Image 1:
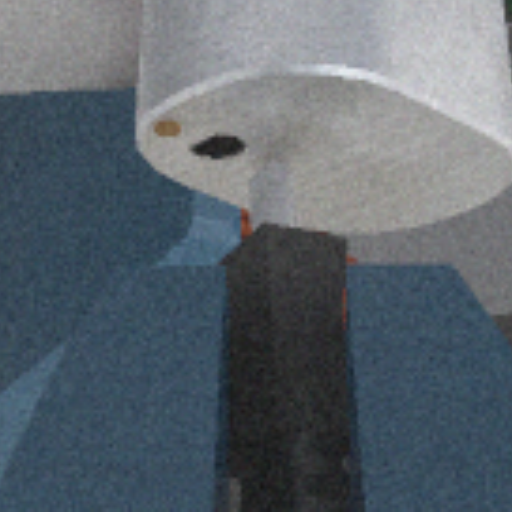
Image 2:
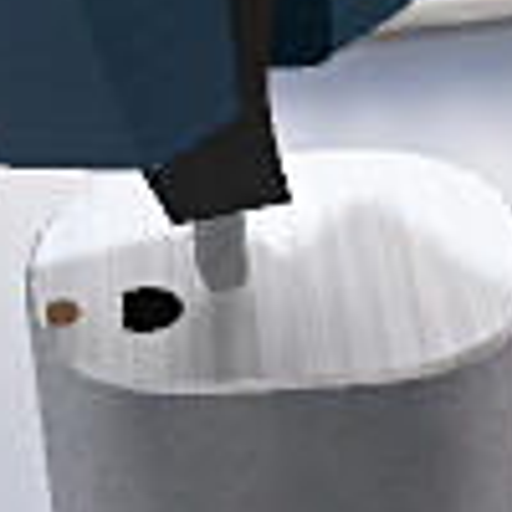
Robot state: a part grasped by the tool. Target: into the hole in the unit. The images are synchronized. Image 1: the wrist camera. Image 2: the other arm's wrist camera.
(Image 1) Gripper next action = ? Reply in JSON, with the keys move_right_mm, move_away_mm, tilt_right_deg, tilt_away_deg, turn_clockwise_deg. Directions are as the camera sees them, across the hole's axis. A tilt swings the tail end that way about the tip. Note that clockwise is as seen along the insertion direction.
{"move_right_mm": -4.1, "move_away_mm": -2.2, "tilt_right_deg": -4, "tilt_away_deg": 5, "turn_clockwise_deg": 15}
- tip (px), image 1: (269, 172)
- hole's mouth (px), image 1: (216, 146)
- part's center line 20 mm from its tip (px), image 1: (290, 461)
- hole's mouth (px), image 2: (146, 309)
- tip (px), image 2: (219, 277)
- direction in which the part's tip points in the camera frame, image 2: [0.09, 0.95, 0.31]
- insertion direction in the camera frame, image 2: [0.09, 0.91, 0.41]
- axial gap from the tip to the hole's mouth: 1 mm
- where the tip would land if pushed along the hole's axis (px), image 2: (220, 292)
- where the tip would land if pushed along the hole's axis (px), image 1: (269, 159)
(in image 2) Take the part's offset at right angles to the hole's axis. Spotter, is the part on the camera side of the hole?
No
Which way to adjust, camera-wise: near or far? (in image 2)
Near.
